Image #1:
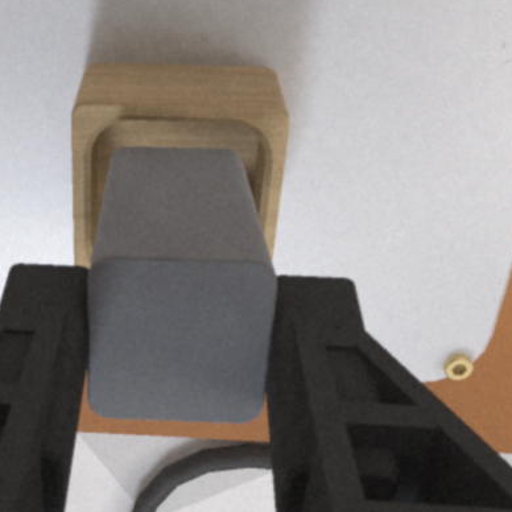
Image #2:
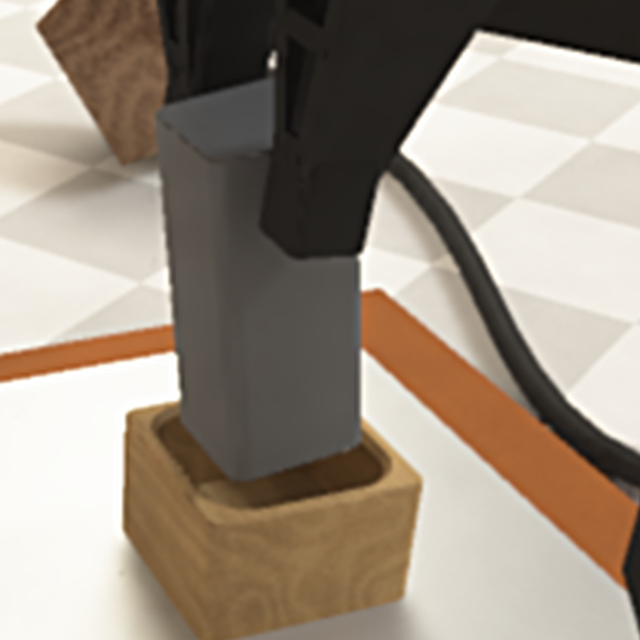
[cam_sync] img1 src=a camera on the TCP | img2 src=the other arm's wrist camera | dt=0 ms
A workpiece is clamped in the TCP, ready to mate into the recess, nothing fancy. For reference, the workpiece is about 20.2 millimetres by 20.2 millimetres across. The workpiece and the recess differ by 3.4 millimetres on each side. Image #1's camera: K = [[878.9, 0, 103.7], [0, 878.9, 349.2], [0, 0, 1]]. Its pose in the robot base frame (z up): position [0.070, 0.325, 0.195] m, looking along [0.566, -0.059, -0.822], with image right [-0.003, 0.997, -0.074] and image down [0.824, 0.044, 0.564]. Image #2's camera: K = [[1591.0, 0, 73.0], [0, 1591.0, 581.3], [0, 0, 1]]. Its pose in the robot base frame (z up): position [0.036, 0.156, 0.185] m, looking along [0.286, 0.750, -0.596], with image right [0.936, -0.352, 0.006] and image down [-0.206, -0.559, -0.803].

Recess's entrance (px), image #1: (175, 206)
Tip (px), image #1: (173, 210)
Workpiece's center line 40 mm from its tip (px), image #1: (177, 320)
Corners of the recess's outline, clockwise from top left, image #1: (89, 121), (270, 126), (252, 283), (90, 276)
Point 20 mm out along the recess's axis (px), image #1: (174, 267)
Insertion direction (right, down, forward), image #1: [0.07, -0.56, 0.82]
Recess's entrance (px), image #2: (269, 444)
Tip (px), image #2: (269, 430)
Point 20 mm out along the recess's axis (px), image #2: (281, 317)
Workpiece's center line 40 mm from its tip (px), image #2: (257, 162)
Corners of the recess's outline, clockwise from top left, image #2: (144, 415), (310, 383), (401, 474), (223, 512)
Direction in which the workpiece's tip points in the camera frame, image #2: [0.11, 0.78, 0.62]
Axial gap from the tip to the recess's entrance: 0.2 cm
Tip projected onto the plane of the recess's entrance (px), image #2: (268, 445)
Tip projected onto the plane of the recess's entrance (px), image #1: (173, 204)
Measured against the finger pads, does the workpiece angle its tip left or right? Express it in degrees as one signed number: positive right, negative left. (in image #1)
-2
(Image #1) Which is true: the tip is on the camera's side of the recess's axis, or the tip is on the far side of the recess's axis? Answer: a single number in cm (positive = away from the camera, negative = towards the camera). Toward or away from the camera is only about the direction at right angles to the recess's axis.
0.0
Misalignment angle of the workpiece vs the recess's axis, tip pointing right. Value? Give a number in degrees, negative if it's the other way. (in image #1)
-1
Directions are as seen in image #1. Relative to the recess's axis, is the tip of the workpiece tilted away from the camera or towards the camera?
Away
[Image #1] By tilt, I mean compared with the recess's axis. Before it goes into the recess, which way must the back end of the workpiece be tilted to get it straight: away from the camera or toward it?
The back end must be tilted 7° away from the camera.
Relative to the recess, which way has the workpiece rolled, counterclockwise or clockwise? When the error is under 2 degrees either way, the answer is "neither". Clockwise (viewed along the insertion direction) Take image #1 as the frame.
neither
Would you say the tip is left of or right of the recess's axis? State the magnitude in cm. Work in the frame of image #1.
0.0 cm
